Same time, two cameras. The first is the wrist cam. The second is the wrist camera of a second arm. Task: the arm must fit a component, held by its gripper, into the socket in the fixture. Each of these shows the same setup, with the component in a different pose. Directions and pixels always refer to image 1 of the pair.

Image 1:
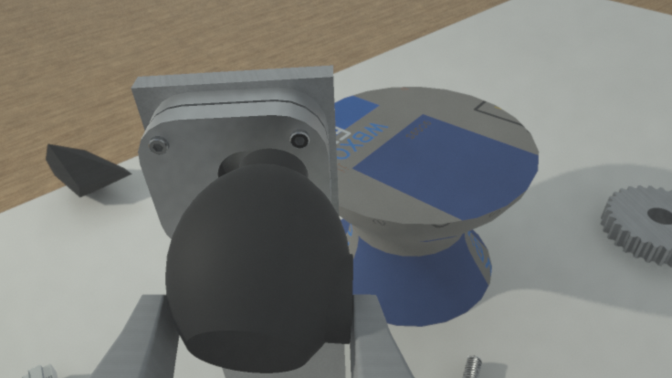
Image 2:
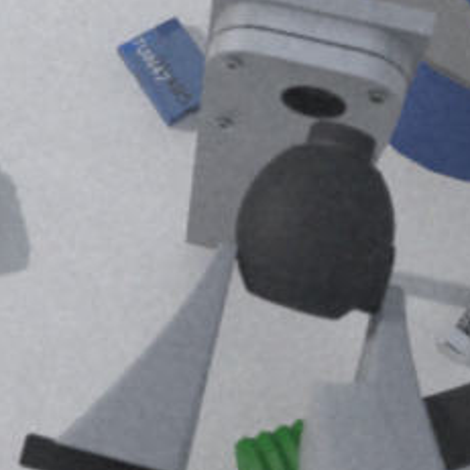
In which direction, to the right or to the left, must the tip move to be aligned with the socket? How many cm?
left, 0.45 cm

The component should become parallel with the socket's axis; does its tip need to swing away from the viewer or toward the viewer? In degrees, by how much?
away, 13.8°
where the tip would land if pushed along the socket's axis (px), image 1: (277, 143)
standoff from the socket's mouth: 0.91 cm

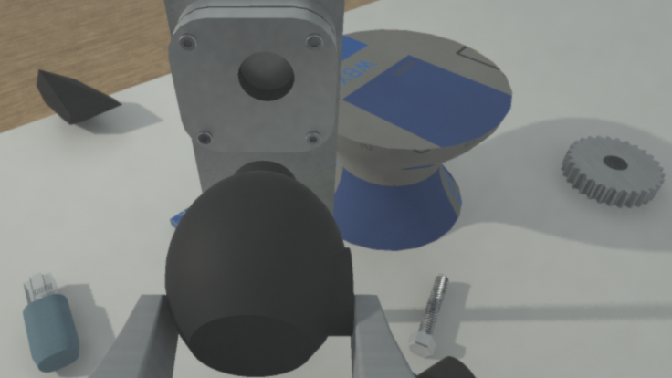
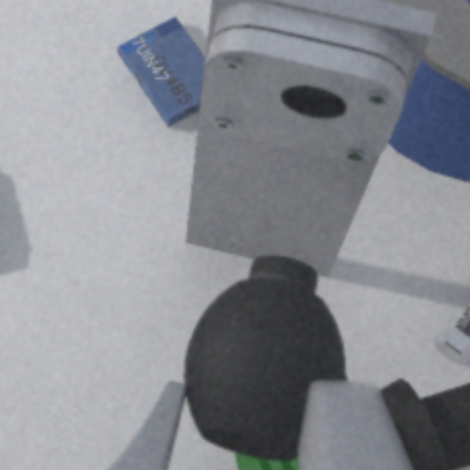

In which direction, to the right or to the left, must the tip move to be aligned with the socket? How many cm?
left, 0.22 cm

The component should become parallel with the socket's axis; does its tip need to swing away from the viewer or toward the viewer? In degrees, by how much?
toward, 0.1°
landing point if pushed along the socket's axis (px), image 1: (274, 86)
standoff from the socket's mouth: 3.48 cm

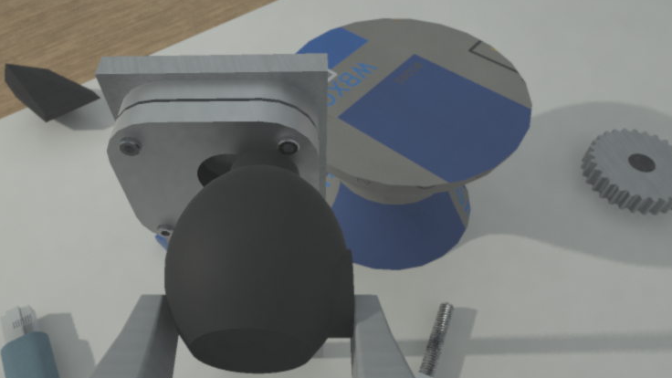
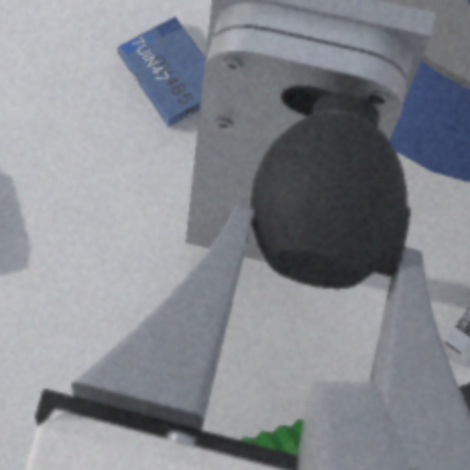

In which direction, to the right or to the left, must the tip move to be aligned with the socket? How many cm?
left, 0.62 cm

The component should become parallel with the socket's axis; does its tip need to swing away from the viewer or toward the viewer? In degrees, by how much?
0.0°
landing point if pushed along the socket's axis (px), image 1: (265, 167)
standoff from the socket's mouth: 0.12 cm

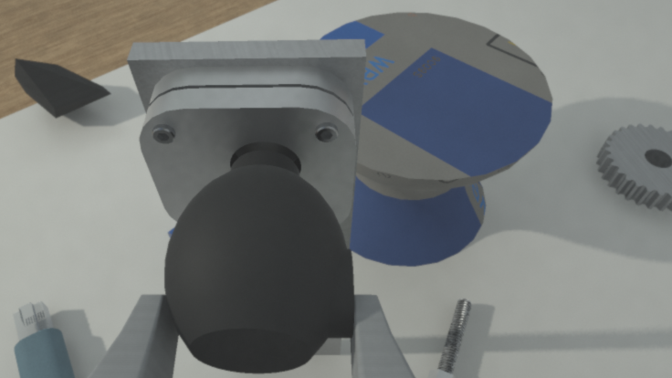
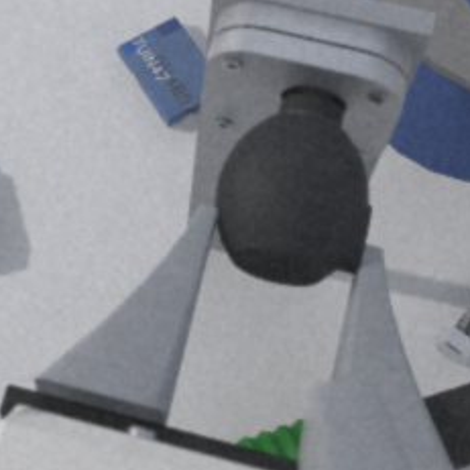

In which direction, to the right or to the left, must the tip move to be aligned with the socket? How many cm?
0.00 cm

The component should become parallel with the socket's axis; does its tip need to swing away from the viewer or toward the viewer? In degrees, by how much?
0.0°
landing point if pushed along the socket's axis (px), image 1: (265, 166)
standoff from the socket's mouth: 0.15 cm
